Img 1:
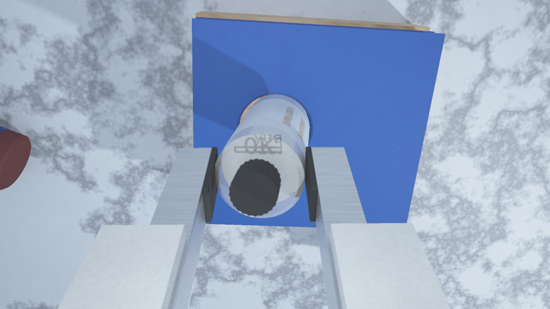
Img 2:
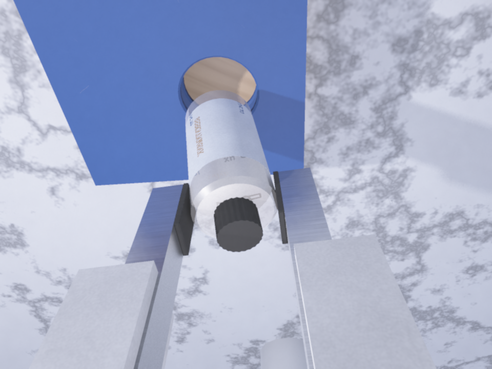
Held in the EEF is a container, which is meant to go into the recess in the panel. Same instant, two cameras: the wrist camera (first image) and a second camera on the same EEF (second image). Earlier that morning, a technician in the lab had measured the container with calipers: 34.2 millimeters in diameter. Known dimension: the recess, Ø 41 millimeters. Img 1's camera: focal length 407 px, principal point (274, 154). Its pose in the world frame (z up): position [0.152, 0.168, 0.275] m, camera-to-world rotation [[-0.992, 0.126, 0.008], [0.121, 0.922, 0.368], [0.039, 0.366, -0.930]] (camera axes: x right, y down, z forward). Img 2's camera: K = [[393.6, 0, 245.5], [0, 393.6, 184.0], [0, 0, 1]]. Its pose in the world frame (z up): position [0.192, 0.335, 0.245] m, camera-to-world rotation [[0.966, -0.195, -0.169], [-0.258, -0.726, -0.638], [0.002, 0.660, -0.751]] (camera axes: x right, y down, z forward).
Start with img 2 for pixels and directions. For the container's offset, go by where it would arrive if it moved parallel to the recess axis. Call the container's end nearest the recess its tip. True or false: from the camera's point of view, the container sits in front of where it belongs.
False
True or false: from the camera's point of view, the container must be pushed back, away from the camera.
False
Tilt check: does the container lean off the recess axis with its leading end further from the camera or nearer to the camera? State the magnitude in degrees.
further, 1 deg
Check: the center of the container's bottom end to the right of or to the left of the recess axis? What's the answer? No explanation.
right
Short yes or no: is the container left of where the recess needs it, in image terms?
No
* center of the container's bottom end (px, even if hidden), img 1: (277, 125)
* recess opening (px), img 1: (275, 130)
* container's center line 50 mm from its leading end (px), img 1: (265, 160)
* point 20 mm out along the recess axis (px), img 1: (276, 142)
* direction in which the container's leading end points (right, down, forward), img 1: [0.11, -0.35, 0.93]
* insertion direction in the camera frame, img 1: [-0.04, -0.37, 0.93]
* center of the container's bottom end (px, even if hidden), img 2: (218, 118)
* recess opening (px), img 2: (218, 95)
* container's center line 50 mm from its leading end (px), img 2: (229, 180)
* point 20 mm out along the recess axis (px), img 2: (216, 114)
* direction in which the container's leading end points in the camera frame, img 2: [-0.15, -0.65, 0.75]
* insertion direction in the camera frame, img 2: [0.00, -0.66, 0.75]
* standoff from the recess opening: 12.6 mm
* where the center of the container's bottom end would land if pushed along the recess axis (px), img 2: (219, 106)
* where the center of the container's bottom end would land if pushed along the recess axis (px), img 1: (276, 119)
